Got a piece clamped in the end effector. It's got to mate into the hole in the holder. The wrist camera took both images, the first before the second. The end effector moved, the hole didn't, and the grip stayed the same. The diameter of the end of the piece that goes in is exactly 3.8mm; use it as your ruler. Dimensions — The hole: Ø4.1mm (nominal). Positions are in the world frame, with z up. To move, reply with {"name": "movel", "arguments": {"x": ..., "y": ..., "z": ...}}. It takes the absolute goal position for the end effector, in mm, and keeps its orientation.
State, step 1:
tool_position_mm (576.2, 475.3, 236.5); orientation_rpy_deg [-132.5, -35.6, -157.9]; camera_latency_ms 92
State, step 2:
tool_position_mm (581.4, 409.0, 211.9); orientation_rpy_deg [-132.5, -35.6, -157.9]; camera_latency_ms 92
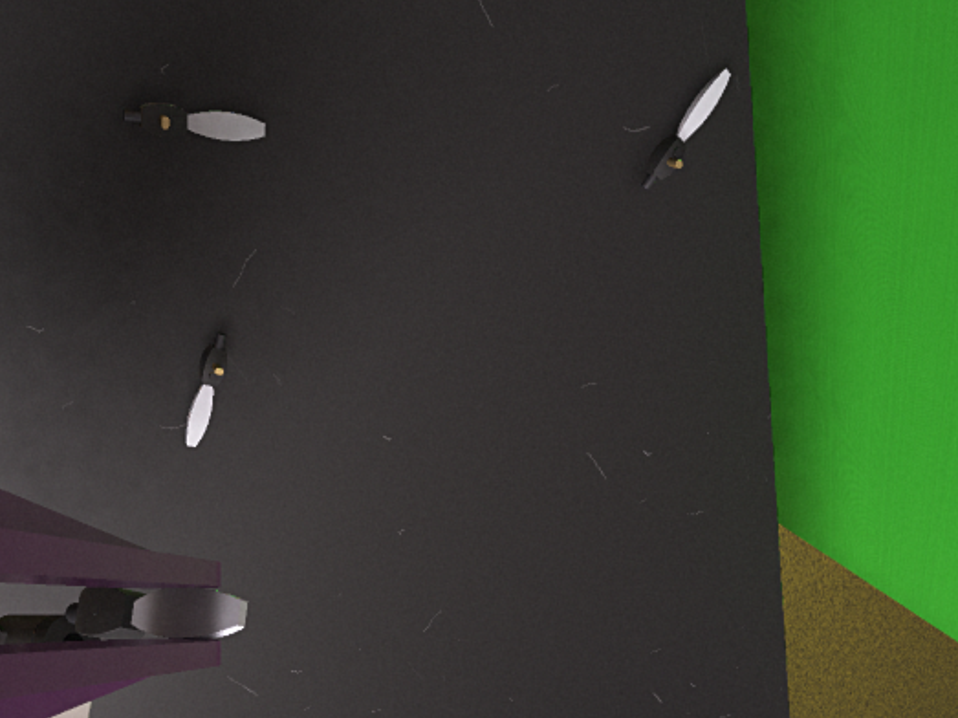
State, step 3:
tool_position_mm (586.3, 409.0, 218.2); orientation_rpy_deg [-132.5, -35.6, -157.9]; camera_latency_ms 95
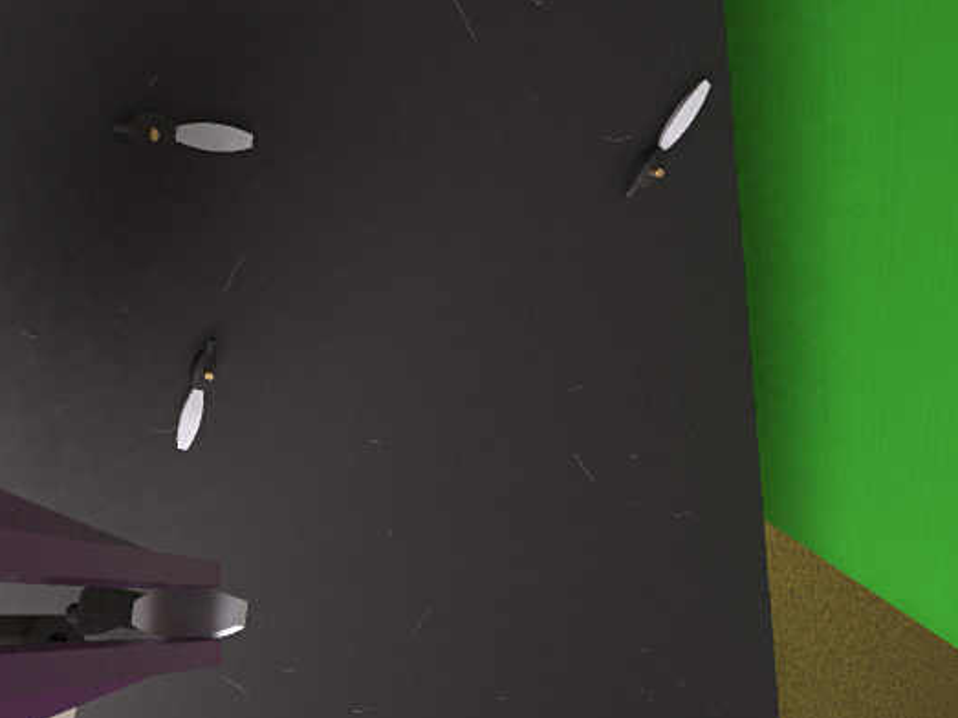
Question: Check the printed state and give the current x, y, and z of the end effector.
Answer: (586.3, 409.0, 218.2)
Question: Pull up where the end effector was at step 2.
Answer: (581.4, 409.0, 211.9)
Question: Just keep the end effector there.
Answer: {"name": "movel", "arguments": {"x": 586.3, "y": 409.0, "z": 218.2}}
